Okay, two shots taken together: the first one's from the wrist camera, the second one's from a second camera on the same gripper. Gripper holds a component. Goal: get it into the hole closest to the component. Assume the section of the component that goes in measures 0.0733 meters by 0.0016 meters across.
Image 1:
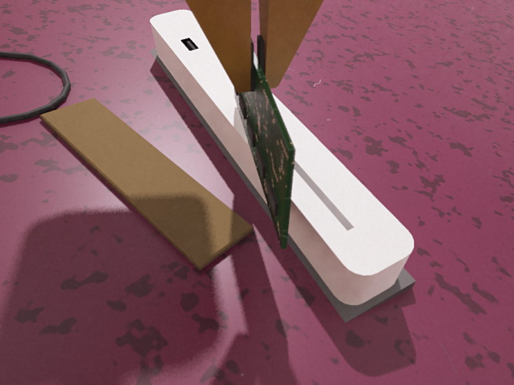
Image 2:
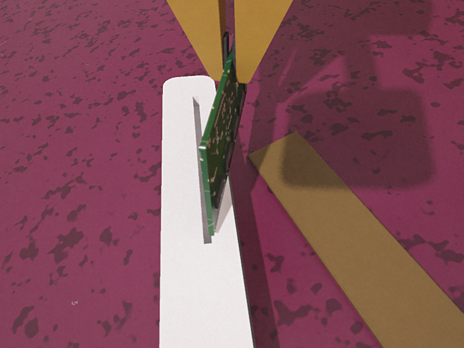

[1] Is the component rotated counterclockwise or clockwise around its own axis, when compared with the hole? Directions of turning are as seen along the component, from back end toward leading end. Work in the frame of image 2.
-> clockwise

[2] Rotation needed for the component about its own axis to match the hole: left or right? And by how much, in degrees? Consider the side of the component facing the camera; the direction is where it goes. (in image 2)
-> right, 16°

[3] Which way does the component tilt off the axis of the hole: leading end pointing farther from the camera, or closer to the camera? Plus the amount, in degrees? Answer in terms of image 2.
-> 0°

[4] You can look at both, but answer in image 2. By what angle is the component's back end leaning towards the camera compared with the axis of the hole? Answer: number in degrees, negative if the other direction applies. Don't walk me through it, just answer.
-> 0

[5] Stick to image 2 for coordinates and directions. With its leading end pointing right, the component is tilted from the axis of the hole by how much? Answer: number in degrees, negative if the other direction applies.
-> 0

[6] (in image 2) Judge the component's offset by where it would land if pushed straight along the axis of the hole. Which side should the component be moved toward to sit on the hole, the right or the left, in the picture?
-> left

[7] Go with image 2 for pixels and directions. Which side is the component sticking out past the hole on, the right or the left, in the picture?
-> right

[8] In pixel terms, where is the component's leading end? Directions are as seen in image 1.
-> [256, 160]

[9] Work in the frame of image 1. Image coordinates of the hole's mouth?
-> [285, 154]

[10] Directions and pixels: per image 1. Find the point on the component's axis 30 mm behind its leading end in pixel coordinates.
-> [254, 85]

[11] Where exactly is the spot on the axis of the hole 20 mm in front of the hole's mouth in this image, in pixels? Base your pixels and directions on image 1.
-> [288, 109]

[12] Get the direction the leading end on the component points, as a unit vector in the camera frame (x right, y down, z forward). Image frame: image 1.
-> [0.01, 0.65, 0.76]

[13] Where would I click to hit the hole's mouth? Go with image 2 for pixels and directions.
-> [200, 156]

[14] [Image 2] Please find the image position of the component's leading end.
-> [231, 151]

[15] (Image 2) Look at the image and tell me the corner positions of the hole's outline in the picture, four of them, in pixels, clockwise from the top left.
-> [192, 96], [198, 96], [212, 241], [203, 242]

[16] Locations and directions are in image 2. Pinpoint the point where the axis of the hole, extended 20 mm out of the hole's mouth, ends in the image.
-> [195, 115]

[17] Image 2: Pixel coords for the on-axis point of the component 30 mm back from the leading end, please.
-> [230, 83]

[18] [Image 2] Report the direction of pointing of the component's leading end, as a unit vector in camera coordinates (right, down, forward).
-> [0.01, 0.65, 0.76]

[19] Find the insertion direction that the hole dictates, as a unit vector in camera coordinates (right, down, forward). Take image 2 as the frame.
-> [0.01, 0.64, 0.77]

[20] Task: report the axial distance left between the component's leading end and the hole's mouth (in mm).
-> 2 mm

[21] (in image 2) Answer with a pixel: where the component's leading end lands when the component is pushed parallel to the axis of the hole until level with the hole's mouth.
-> [231, 155]

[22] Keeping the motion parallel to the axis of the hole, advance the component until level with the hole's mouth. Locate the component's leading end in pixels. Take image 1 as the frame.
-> [256, 164]

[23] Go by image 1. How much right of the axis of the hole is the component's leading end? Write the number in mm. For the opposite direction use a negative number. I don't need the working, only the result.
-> -10

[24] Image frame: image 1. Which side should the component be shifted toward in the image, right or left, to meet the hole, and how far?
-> Right, 10 mm
